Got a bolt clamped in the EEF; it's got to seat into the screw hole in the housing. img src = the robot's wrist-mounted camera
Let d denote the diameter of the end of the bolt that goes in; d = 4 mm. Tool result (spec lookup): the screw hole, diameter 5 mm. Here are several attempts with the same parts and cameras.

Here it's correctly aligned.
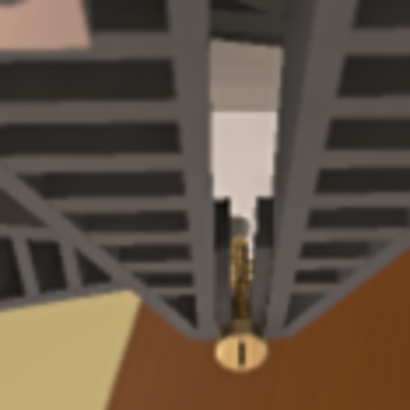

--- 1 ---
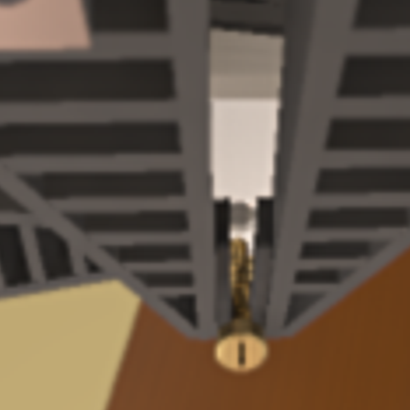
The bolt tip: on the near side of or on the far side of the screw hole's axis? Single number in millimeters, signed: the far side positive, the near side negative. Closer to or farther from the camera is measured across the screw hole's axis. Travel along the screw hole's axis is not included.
-2
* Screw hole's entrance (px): (239, 217)

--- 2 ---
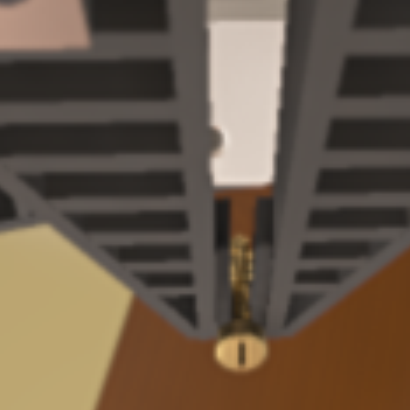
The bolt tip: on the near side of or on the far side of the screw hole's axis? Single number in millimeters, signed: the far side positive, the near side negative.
-2
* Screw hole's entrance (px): (211, 142)

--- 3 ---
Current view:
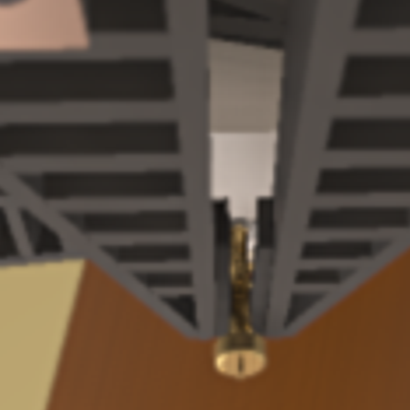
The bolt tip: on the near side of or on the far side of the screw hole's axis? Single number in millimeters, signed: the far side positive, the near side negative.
0
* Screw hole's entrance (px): (238, 230)

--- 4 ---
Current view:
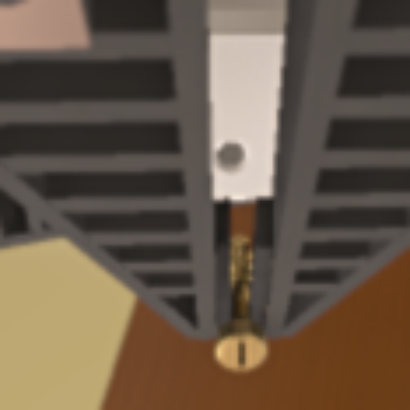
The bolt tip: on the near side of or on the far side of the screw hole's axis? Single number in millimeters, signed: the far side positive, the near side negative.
0
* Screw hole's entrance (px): (231, 157)

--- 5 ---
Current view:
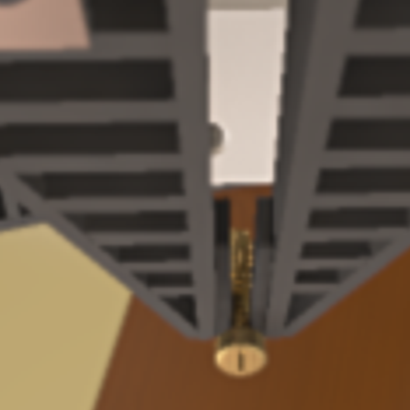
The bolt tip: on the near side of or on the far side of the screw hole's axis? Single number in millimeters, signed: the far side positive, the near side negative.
3
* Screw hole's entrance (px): (210, 138)

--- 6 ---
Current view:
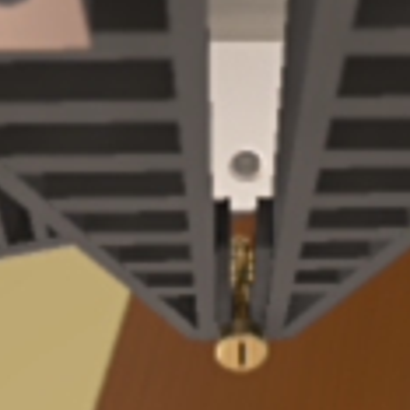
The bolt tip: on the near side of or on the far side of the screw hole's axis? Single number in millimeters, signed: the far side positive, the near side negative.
3
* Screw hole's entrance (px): (247, 166)

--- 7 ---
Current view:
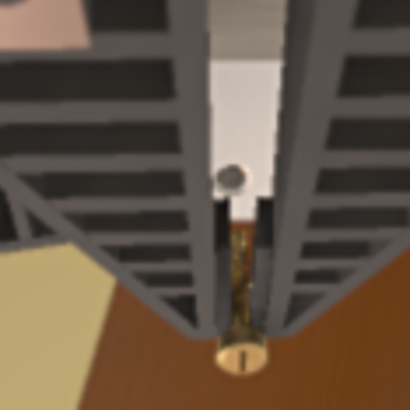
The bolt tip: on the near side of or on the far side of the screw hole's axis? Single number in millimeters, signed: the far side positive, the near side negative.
3
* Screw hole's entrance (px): (232, 180)
